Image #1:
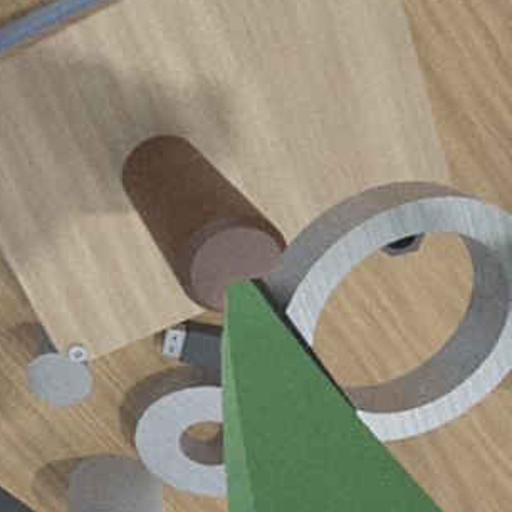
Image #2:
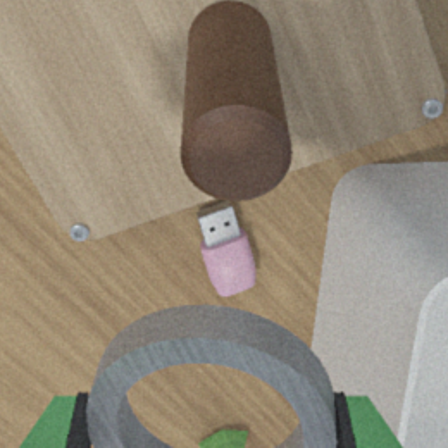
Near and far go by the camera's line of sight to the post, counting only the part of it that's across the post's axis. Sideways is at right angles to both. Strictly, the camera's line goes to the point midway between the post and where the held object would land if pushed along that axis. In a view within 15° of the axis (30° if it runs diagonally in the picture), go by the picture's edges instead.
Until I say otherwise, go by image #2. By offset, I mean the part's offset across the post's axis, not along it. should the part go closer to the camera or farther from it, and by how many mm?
closer to the camera, 14.8 mm
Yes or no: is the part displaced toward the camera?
No
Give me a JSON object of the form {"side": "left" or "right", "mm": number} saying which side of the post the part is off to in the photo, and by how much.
{"side": "left", "mm": 5.0}
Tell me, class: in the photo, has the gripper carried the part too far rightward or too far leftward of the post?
It has carried it too far leftward.
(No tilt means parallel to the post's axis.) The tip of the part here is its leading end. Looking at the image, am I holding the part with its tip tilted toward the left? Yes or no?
No
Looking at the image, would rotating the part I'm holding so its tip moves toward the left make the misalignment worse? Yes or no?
No
